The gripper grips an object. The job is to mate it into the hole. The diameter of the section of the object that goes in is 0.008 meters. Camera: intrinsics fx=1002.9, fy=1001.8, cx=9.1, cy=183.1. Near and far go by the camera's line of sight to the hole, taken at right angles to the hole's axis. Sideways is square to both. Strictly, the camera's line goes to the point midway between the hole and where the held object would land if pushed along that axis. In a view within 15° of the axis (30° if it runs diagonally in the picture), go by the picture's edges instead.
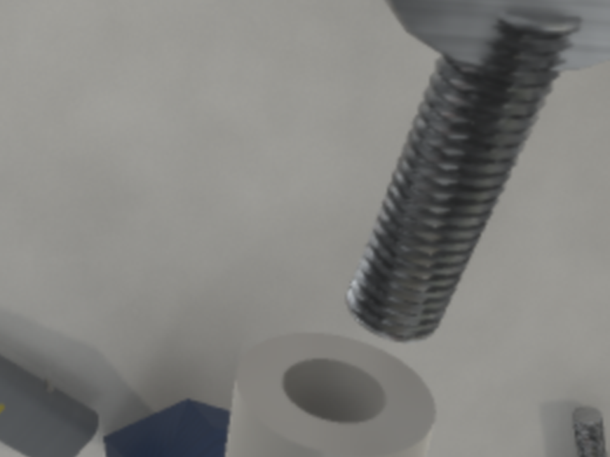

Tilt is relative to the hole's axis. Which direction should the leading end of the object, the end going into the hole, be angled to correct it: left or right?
right
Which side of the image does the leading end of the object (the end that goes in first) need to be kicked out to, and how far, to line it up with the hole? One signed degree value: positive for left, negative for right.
-8°
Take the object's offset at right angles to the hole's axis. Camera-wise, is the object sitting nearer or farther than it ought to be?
farther
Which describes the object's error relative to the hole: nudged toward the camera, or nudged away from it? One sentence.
It's nudged away from the camera.
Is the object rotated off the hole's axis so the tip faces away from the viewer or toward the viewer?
Away
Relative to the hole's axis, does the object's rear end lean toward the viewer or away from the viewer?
Toward
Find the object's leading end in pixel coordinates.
(390, 312)
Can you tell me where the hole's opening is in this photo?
(333, 389)
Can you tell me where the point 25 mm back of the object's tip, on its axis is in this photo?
(498, 61)
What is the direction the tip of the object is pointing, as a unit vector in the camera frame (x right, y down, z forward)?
[-0.08, 0.79, 0.60]
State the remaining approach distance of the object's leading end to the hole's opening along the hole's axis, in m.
0.0061 m
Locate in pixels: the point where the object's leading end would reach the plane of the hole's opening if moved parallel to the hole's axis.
(378, 368)
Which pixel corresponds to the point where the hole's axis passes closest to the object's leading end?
(344, 331)
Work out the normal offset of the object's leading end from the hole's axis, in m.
0.0056 m
